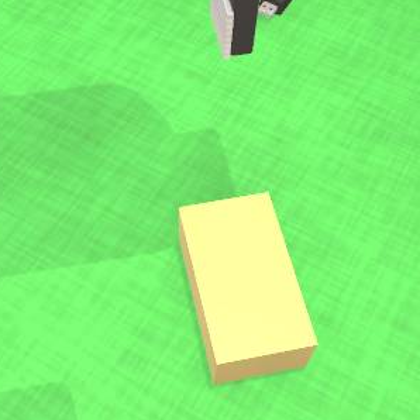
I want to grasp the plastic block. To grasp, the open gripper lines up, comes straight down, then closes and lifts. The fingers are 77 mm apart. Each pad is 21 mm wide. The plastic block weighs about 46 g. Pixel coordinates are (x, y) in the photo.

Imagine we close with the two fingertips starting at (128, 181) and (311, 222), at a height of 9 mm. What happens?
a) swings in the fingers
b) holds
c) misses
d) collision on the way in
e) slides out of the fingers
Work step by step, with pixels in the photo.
Way in: clear.
The fingers overlap it by 13 mm from their tips.
They meet a corner or a slope.
That's too steep for friction to hold.
Answer: e
